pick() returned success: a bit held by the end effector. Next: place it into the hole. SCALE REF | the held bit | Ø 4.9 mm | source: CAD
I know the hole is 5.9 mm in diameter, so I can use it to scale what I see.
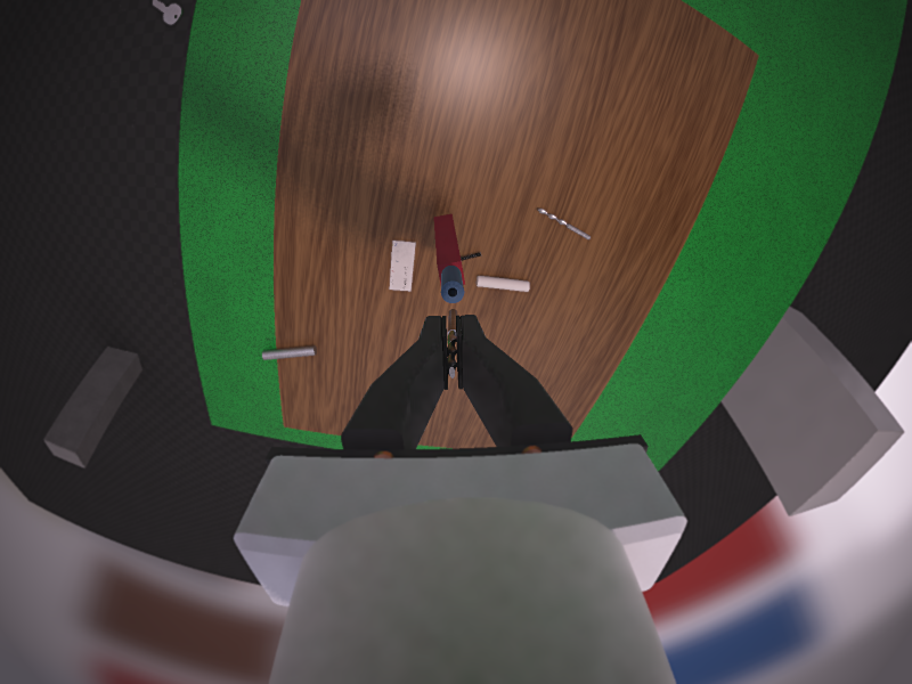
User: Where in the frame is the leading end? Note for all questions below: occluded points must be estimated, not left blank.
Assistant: (453, 312)

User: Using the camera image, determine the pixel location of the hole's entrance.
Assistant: (452, 292)

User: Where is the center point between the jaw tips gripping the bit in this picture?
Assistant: (451, 340)

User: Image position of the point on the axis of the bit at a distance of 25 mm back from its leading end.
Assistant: (452, 330)

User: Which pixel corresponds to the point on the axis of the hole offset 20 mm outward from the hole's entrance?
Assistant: (453, 302)

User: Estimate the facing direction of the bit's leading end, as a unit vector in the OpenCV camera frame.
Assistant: [0.00, -0.40, 0.92]

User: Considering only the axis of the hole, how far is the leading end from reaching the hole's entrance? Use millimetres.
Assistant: Unclear at this size: probably 24 to 49 mm. A closer look would settle it.

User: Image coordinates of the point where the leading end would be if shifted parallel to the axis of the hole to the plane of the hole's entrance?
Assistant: (451, 293)

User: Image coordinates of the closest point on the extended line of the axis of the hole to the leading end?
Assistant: (454, 311)

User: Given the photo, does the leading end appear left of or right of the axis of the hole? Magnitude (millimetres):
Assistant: 0.6 mm left

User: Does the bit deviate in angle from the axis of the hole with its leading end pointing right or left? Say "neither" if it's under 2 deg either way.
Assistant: neither

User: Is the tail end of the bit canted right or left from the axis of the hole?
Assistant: left

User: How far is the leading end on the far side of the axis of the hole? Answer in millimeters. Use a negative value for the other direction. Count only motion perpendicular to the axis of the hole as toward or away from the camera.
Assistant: +0.7

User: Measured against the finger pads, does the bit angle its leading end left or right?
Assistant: right
